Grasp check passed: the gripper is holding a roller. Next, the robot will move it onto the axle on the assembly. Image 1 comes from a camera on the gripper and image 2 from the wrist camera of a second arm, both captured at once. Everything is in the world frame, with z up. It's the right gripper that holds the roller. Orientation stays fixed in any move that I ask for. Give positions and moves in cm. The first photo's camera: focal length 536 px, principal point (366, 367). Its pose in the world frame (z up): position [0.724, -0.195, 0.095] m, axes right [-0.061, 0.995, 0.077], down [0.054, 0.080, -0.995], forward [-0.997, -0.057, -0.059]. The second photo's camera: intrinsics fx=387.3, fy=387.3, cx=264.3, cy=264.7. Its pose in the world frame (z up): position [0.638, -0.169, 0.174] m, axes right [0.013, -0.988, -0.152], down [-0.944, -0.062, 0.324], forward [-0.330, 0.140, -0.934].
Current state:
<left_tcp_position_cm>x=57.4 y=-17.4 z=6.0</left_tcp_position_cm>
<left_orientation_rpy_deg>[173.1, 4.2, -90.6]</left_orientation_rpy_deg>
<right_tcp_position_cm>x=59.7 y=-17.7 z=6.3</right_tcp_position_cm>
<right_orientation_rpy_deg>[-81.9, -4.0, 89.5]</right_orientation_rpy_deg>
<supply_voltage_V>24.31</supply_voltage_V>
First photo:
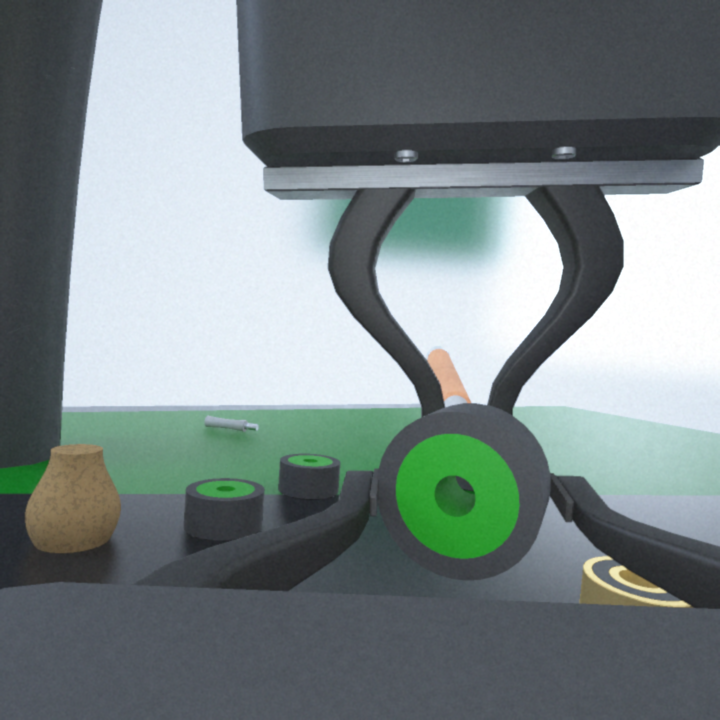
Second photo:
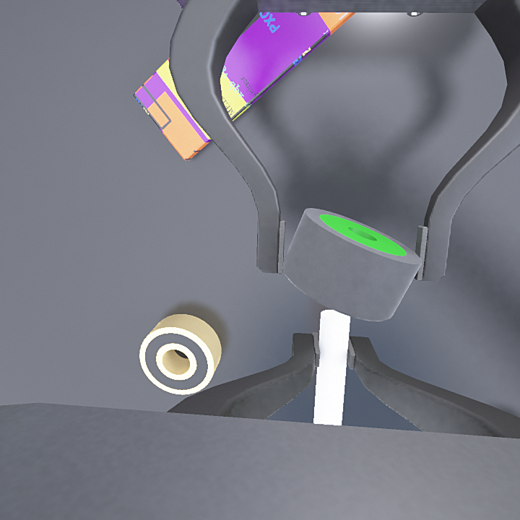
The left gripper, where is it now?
x=57.4 y=-17.4 z=6.0
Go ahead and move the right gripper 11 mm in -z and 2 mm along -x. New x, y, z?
x=59.5 y=-17.7 z=5.2
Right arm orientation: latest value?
[-81.9, -4.0, 89.5]
